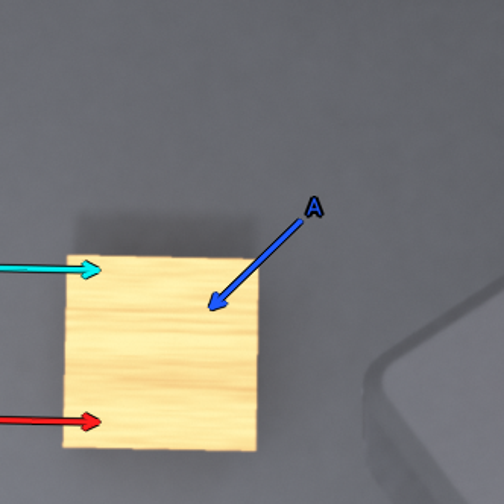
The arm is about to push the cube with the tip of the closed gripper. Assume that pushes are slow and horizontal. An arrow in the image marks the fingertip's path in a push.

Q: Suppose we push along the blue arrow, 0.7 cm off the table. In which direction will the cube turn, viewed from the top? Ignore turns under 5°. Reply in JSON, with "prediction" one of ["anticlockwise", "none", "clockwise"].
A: {"prediction": "none"}
